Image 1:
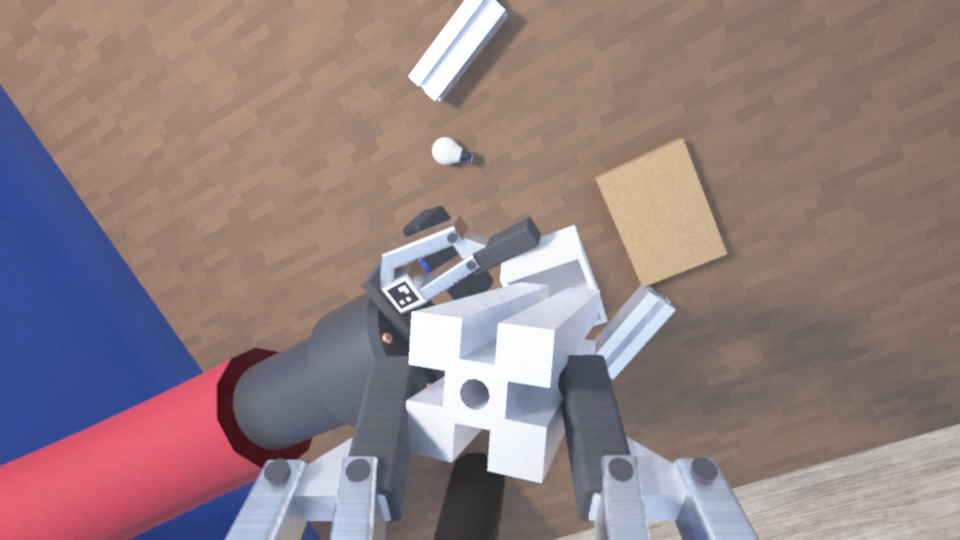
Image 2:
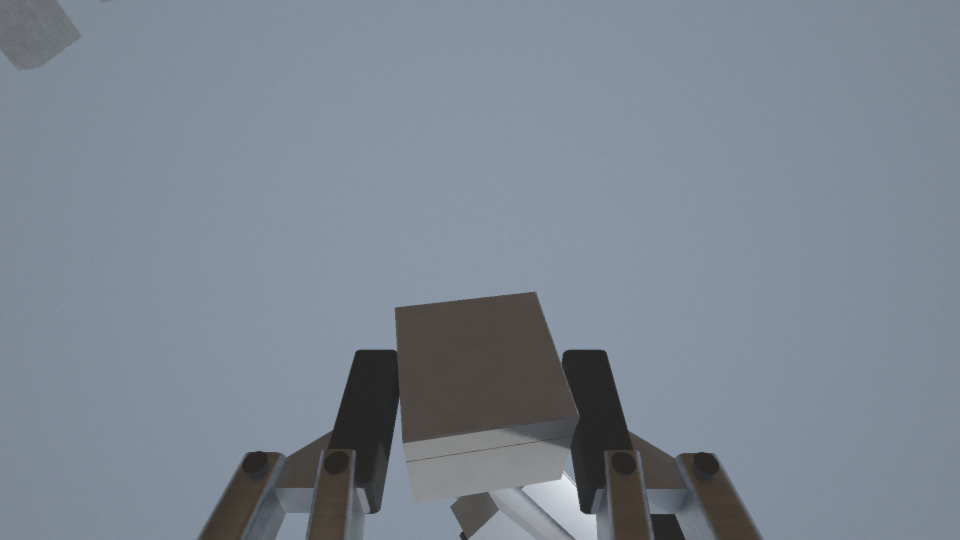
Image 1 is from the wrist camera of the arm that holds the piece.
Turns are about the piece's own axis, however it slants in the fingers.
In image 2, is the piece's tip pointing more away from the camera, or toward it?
toward

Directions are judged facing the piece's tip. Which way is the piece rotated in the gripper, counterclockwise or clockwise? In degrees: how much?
counterclockwise, 5.0°

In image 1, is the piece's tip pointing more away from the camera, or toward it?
away

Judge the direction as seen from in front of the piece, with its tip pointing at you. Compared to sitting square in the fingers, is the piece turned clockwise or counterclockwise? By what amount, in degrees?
counterclockwise, 5.0°

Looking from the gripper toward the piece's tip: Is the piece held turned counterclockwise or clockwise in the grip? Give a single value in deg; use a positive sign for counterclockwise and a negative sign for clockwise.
-5.0
